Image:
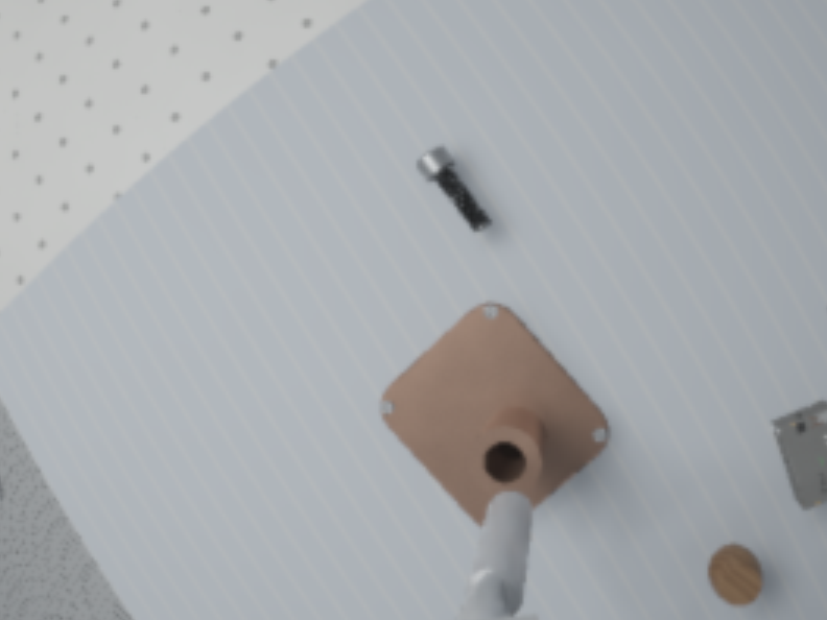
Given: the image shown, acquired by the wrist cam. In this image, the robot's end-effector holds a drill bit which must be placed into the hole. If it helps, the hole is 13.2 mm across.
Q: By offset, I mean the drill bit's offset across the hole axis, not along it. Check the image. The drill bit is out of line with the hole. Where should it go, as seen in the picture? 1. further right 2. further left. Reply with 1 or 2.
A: 2
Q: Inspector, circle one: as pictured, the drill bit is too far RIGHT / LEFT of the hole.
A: Right
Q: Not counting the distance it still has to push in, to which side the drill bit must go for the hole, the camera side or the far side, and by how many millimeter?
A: To the camera side, 7.1 mm.
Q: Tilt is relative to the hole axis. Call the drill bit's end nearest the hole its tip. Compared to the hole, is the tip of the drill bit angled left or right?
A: Left.
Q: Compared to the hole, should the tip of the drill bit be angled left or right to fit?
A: Right.
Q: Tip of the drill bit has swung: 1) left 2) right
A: 1
